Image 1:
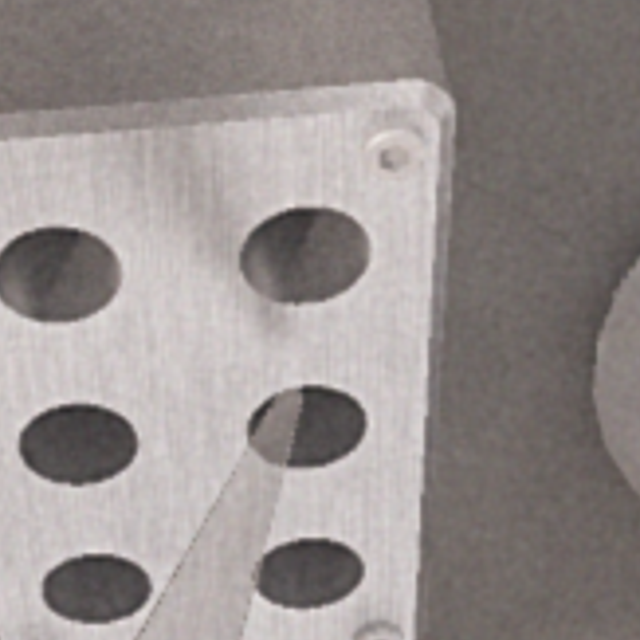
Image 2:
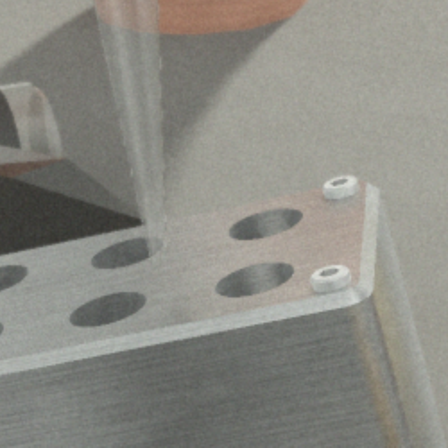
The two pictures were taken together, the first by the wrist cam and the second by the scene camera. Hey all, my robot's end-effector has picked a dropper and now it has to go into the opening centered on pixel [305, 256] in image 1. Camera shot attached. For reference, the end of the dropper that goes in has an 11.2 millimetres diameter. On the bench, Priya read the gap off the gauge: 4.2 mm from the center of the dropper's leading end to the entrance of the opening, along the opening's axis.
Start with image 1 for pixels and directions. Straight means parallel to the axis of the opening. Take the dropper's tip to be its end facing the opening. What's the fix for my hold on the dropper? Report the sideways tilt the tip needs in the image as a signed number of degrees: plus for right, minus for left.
-20°
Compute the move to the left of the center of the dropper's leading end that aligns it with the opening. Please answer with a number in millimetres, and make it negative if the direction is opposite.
-3
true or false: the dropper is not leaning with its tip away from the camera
false
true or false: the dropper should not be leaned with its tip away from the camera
true
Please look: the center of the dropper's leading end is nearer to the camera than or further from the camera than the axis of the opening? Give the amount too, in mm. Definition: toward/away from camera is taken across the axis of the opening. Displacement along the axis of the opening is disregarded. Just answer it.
Further, 13 mm
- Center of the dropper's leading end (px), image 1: (290, 397)
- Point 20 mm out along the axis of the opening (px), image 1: (329, 418)
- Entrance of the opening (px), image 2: (254, 279)
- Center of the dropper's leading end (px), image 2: (159, 266)
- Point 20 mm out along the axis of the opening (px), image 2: (218, 151)
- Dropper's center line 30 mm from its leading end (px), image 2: (133, 62)
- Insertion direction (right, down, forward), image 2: [0.28, 0.93, 0.22]
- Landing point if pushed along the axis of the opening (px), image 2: (167, 292)
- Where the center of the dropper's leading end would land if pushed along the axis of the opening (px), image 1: (286, 364)
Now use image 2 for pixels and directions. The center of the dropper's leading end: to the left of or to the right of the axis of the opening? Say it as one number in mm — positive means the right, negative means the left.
-13
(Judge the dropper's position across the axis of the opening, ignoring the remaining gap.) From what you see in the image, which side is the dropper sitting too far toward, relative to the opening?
The left
